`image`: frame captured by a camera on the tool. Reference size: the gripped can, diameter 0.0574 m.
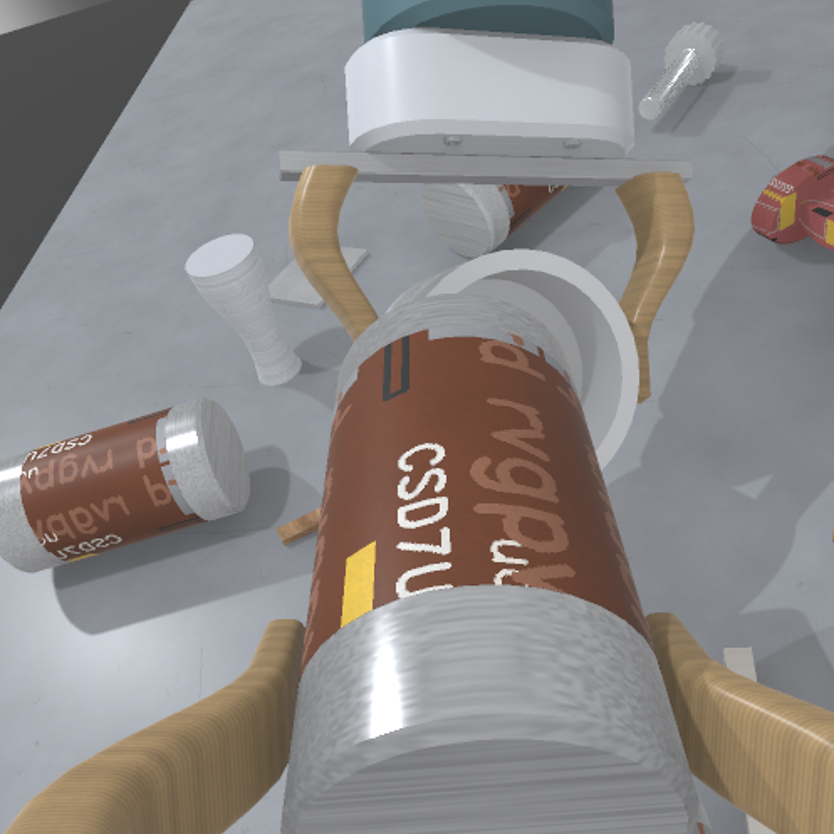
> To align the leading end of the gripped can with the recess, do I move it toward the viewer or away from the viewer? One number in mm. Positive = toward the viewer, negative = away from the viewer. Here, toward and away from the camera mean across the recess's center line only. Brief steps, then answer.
Leading end at (454, 394), recess at (523, 380)
Gap along the axis ≈ 17.7 mm
Pushed straight in, it lands at (435, 391)
Its miss has a component of 86.1 px toward the viewer
Scale that way ≈ 3.49 px/mm
Offset = 86.1 / 3.49 = 24.7 mm
So: -24.7

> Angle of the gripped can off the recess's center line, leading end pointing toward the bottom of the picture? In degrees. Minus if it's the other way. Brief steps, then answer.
Leading end at (454, 394)
50 mm back along its center line: (466, 540)
If it were straight, that would be at (530, 405)
The difference has a component of 143.7 px toward the bottom of the picture
At about 5.22 px/mm, that's 143.7 / 5.22 = 27.5 mm
Its rear end leans asin(27.5 / 50) = 33° that way, so its leading end points toward the top of the picture
So: -33

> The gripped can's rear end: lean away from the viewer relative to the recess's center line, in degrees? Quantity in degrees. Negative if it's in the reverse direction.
-10

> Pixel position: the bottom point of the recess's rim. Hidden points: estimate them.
(512, 488)

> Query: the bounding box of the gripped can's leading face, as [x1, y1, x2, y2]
[345, 297, 561, 476]

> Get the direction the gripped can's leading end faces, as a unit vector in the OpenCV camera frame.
[-0.03, -0.61, 0.79]

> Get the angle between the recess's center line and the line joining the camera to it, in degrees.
21 degrees

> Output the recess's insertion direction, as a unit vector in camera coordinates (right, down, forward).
[-0.26, -0.09, 0.96]

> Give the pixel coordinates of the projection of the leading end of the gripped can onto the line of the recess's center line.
(549, 381)
